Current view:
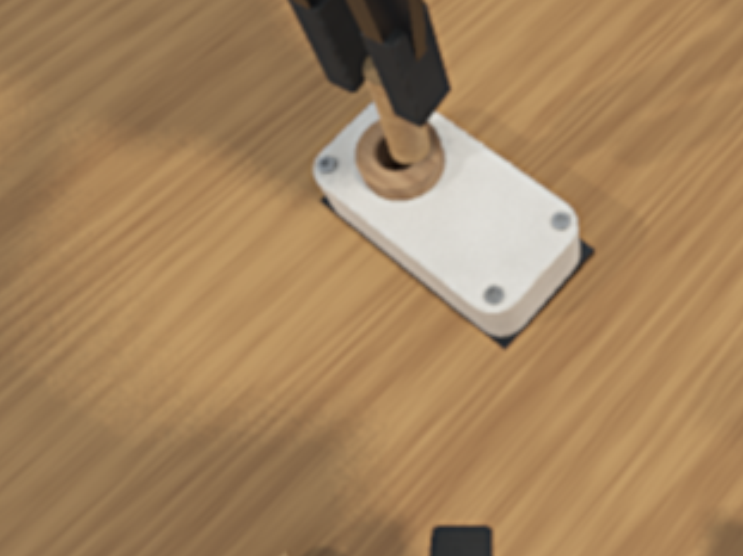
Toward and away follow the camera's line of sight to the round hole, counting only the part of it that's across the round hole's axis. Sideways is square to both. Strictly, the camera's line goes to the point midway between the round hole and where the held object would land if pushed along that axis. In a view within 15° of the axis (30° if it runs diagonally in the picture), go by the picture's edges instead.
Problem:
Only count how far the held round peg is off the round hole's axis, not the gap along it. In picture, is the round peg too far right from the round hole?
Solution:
Yes
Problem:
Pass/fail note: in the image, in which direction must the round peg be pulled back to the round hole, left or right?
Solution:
Left
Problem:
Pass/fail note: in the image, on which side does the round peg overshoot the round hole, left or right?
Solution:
Right
